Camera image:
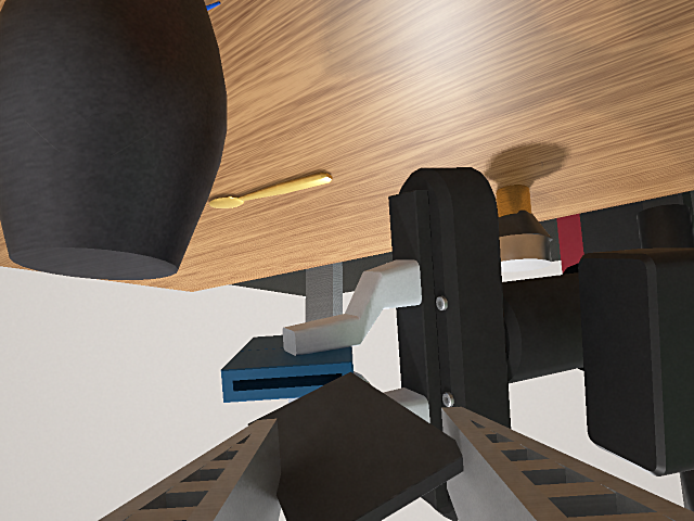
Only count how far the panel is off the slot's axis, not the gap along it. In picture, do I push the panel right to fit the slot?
No

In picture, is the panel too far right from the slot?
Yes

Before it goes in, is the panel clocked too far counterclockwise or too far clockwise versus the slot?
counterclockwise

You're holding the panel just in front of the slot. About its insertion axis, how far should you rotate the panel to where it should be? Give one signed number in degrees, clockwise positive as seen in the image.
+19°

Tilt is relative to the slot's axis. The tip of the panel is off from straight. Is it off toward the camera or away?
away

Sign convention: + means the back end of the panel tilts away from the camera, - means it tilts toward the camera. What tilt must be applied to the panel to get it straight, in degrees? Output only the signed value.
+8

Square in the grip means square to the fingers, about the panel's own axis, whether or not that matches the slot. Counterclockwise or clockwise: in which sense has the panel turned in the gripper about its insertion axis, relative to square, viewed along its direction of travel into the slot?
Counterclockwise

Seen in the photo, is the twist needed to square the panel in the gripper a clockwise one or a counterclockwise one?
It's a clockwise twist.

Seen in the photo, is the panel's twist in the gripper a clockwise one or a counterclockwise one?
It's a counterclockwise twist.

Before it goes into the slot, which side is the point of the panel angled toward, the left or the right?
It's angled toward the left.

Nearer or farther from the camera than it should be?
farther

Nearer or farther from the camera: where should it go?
nearer

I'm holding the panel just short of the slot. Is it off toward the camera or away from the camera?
It's off away from the camera.
